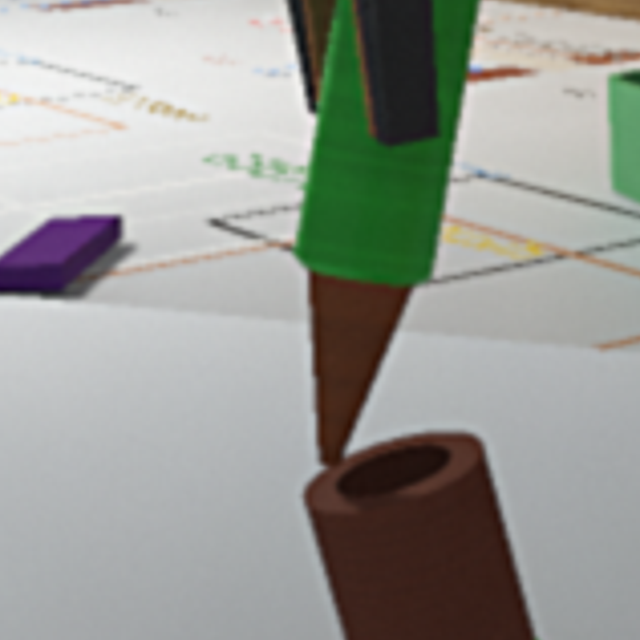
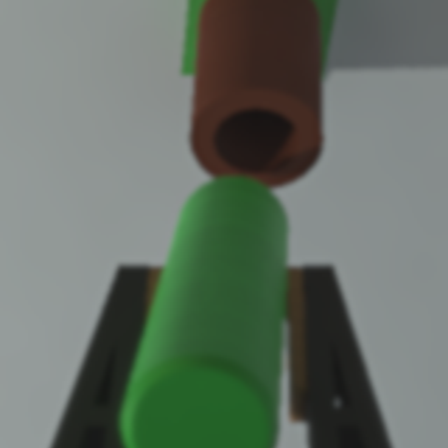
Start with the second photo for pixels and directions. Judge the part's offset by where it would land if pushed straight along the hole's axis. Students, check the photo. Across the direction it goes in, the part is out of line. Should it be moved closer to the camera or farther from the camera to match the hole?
Closer
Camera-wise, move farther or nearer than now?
Nearer
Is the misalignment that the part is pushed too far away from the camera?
Yes
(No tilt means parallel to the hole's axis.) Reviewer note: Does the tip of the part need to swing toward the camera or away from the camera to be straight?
The tip needs to swing 26° toward the camera.
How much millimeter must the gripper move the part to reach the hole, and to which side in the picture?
2.1 mm to the right
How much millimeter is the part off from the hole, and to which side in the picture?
2.1 mm to the left
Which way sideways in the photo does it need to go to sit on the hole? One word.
right
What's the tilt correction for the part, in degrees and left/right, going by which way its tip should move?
2° left
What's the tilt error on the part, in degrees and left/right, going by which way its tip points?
2° right
